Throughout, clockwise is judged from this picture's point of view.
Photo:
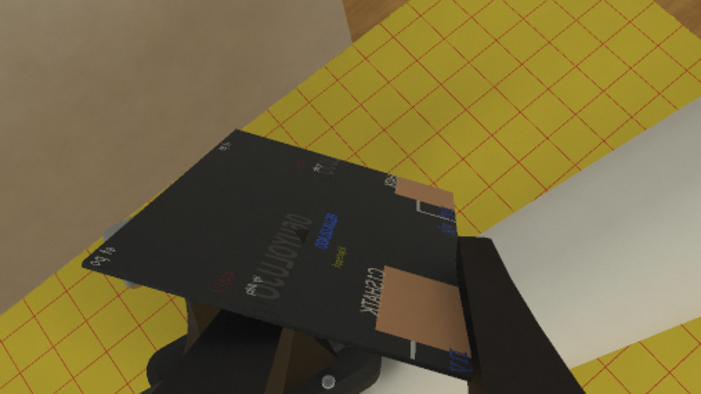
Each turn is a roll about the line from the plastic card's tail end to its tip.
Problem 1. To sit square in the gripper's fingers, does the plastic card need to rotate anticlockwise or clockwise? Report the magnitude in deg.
anticlockwise, 14°
